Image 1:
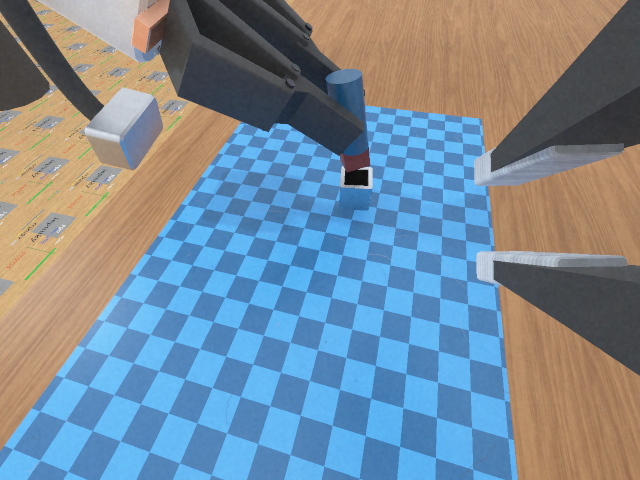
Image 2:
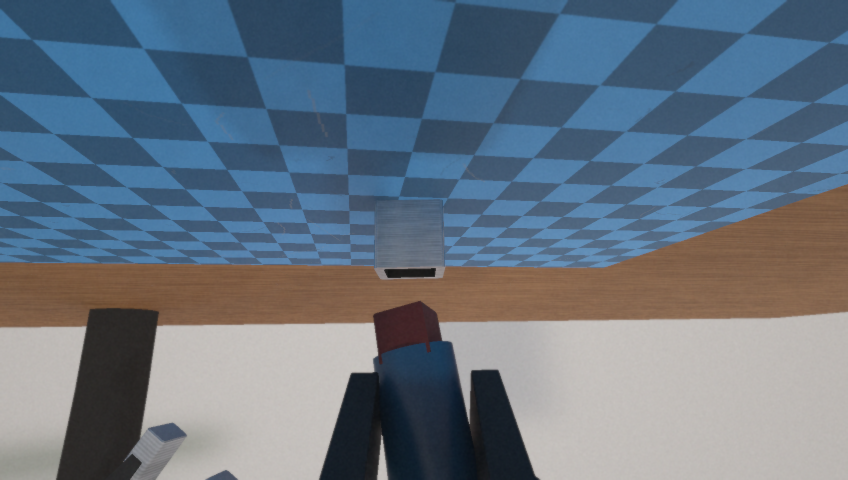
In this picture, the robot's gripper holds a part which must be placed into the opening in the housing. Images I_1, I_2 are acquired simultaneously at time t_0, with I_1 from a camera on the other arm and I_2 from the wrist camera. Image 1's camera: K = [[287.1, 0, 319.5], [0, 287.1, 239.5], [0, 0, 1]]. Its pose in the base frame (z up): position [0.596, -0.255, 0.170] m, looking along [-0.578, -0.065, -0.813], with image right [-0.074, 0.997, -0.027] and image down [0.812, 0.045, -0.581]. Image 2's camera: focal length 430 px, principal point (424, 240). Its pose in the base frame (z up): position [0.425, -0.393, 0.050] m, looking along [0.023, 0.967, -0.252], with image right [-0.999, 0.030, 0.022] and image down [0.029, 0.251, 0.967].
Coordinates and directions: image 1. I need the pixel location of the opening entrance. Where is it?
(356, 177)
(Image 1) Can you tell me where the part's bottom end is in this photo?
(355, 163)
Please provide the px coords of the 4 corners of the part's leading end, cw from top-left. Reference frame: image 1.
(341, 161), (362, 155), (369, 166), (346, 172)
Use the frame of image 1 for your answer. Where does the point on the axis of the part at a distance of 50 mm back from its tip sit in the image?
(345, 87)
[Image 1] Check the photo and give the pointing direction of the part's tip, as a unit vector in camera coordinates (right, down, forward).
[0.20, 0.70, 0.68]
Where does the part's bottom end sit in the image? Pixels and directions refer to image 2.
(405, 312)
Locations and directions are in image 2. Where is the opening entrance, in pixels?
(410, 273)
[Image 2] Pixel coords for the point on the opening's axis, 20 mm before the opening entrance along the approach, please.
(411, 331)
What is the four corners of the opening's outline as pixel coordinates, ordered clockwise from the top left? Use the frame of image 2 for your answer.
(383, 269), (436, 268), (434, 277), (387, 278)
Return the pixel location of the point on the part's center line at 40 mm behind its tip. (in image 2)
(427, 440)
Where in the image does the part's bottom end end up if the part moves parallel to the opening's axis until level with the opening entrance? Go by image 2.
(405, 272)
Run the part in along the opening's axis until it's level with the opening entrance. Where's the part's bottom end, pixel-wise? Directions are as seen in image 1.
(353, 178)
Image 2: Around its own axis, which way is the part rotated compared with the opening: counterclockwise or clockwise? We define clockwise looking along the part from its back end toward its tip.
counterclockwise
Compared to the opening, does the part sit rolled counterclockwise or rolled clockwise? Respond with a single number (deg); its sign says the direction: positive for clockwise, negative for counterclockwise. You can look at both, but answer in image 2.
-18
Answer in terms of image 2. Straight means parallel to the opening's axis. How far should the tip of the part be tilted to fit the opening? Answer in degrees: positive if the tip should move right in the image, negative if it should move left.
+9°
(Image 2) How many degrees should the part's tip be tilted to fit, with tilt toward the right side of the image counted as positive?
9°
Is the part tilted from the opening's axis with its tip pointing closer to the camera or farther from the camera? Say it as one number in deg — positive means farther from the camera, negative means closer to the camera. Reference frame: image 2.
11
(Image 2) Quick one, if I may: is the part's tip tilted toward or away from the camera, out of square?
Away
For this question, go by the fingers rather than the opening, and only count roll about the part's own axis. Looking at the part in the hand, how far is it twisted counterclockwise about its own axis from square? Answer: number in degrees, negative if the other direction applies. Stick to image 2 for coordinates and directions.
19
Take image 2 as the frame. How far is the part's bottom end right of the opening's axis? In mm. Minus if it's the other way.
-1.8
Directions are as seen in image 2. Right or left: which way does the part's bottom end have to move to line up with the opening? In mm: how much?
right, 1.8 mm
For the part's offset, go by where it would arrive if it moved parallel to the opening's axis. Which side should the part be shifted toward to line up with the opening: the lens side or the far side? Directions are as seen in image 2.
the far side
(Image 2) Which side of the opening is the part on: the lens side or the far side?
the lens side
